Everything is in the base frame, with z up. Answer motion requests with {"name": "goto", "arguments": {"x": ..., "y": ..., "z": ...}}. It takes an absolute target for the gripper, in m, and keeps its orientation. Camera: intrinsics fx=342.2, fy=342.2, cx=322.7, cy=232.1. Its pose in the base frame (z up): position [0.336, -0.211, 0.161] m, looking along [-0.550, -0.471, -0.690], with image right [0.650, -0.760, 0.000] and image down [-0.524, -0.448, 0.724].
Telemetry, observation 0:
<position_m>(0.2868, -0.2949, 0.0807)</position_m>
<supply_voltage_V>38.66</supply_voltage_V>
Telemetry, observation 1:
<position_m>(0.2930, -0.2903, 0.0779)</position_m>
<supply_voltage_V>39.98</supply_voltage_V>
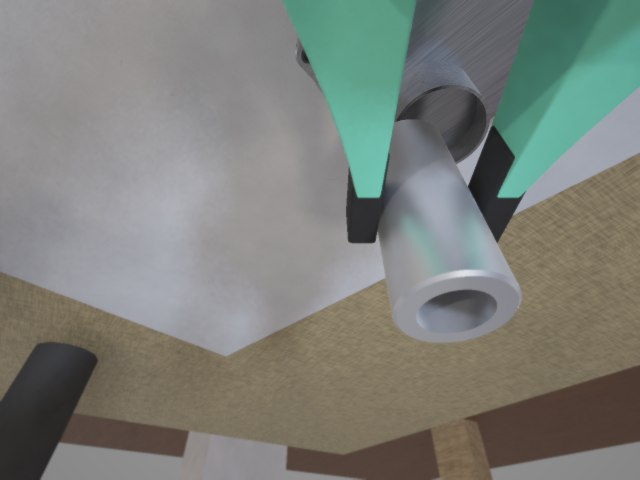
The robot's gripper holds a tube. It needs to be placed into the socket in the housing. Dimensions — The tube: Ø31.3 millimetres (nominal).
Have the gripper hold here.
{"name": "goto", "arguments": {"x": 0.2930, "y": -0.2903, "z": 0.0779}}
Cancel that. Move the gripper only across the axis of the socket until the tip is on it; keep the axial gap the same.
{"name": "goto", "arguments": {"x": 0.3073, "y": -0.2973, "z": 0.0779}}
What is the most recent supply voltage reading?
39.98 V
